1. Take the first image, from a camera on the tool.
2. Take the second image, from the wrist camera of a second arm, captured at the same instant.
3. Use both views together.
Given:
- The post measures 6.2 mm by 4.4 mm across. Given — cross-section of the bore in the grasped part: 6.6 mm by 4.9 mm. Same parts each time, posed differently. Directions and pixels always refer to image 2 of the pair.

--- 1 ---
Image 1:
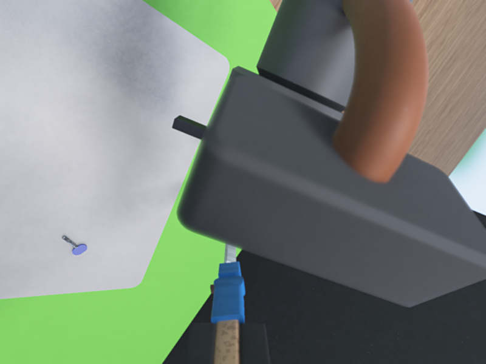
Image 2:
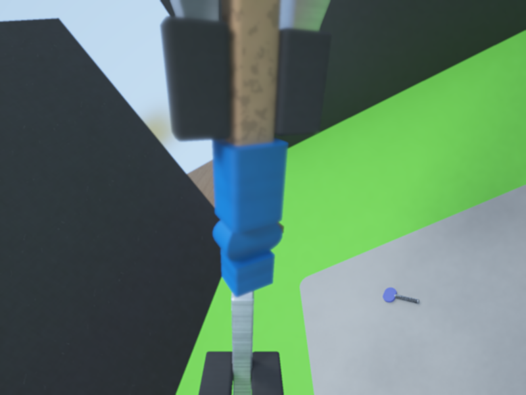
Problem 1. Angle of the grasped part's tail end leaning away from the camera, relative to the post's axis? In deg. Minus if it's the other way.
0

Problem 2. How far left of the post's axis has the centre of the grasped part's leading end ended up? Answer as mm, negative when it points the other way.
-1

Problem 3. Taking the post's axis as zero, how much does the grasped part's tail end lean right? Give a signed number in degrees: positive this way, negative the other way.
0

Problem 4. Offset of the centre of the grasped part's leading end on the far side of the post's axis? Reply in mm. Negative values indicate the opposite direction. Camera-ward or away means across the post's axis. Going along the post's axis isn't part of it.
-4
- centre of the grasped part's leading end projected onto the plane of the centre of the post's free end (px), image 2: (246, 304)
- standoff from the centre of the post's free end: 8 mm

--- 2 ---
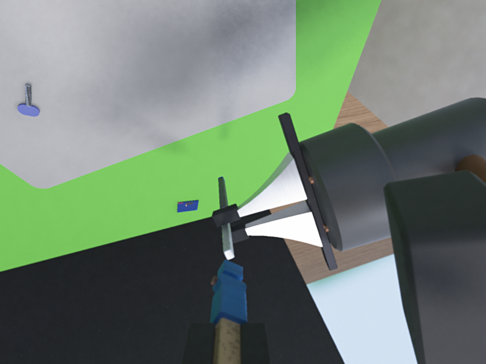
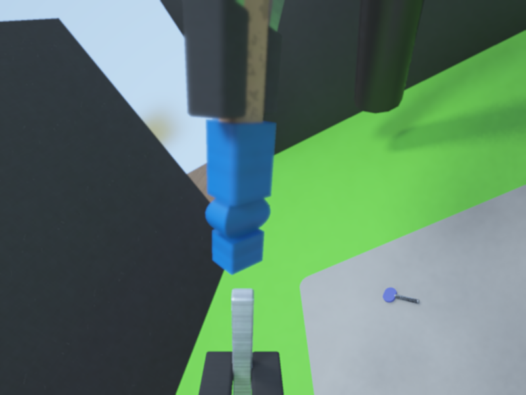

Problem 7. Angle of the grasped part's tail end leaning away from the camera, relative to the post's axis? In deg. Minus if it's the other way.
5

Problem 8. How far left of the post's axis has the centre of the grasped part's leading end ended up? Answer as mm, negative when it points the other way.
1

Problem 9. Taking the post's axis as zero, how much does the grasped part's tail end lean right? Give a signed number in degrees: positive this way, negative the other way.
1

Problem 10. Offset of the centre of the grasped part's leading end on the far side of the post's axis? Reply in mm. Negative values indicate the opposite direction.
1
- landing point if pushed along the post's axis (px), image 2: (237, 291)
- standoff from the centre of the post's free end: 11 mm

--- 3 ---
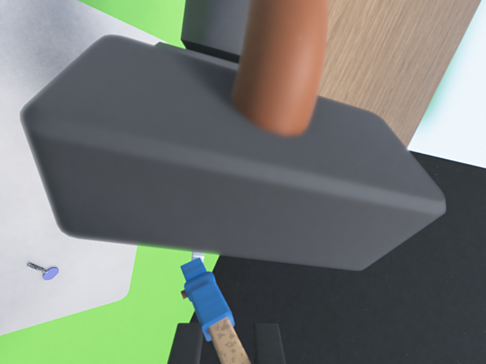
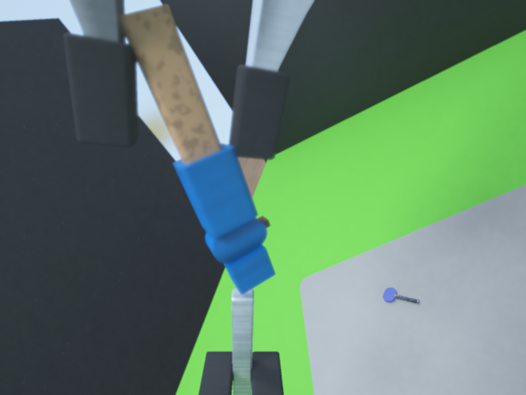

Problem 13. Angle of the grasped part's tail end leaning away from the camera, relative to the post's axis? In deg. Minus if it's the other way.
1

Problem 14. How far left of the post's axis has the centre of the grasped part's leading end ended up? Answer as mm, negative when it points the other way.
-3

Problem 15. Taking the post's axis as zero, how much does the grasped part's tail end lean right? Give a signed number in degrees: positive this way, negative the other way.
-19

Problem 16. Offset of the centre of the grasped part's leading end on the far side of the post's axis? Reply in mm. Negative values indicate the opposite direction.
0
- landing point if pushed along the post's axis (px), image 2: (252, 293)
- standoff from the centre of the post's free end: 6 mm

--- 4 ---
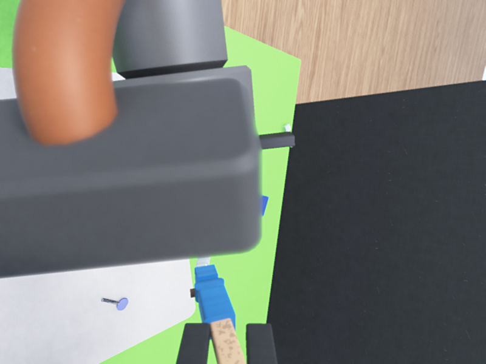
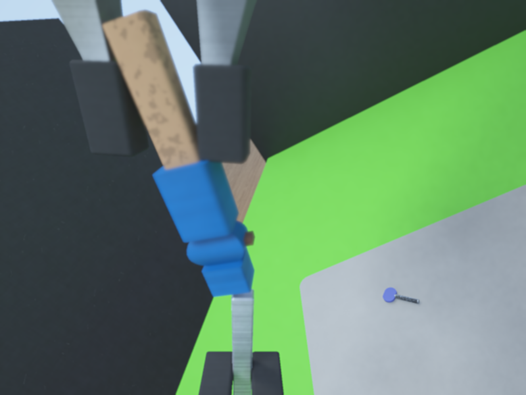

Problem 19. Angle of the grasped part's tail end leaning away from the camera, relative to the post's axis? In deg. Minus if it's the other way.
1

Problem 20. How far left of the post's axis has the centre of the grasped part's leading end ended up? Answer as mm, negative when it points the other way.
2

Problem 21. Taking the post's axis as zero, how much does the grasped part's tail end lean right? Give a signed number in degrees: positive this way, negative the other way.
-17

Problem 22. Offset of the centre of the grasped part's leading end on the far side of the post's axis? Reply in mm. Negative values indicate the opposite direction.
0
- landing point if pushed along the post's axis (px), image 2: (234, 294)
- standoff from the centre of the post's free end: 4 mm

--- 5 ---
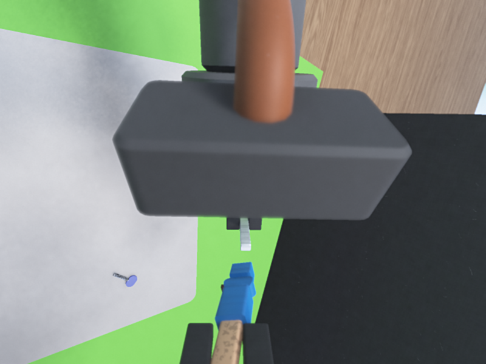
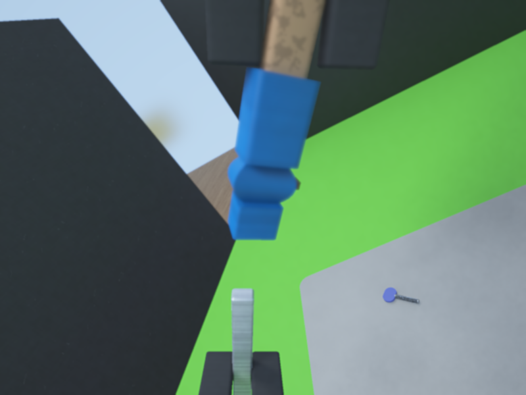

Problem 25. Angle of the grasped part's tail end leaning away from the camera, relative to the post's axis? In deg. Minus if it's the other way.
0

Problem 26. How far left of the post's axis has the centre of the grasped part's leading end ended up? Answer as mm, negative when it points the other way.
-2

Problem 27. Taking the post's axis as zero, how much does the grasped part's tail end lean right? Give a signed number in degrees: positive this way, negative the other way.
9

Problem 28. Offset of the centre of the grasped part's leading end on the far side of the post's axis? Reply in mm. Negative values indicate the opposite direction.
0
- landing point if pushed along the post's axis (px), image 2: (249, 293)
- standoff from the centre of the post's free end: 20 mm
